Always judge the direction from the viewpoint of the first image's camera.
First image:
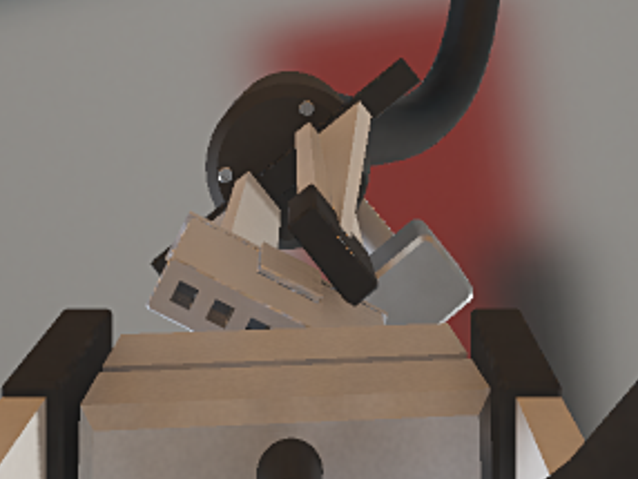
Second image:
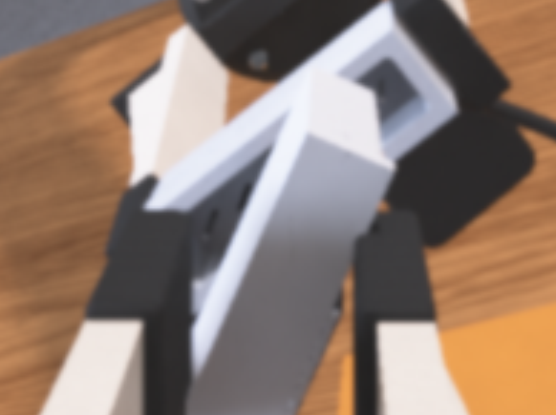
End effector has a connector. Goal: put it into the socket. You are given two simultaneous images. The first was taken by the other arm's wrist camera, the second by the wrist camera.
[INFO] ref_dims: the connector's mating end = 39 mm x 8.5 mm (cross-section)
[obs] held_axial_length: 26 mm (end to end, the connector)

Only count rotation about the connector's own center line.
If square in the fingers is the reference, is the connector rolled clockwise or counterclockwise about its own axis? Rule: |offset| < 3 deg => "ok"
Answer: counterclockwise
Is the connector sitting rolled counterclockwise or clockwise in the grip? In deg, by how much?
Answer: counterclockwise, 24 deg
